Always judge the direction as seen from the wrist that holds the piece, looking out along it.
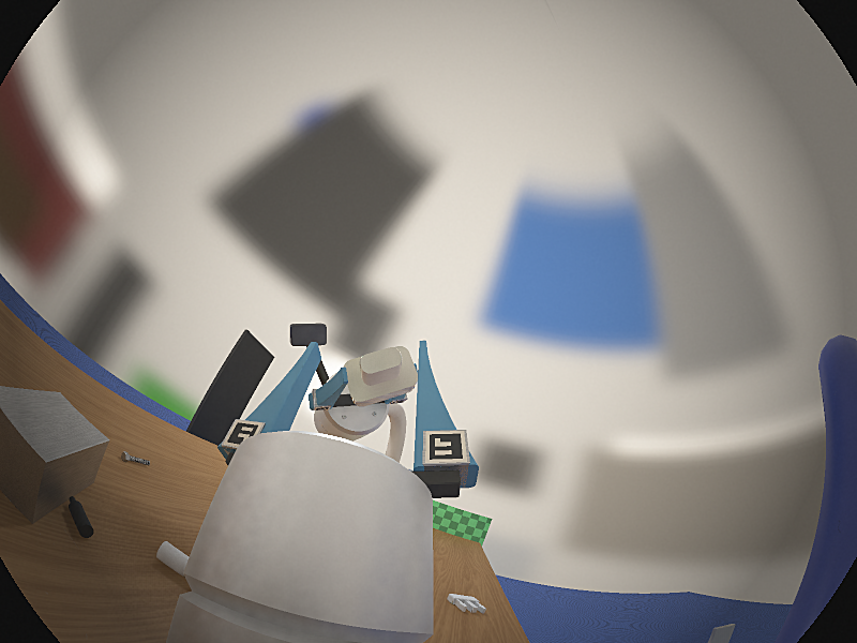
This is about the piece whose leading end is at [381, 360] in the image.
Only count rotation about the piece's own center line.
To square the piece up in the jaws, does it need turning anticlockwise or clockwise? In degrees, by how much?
anticlockwise, 8°

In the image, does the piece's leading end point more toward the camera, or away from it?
toward

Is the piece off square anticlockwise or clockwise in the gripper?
clockwise
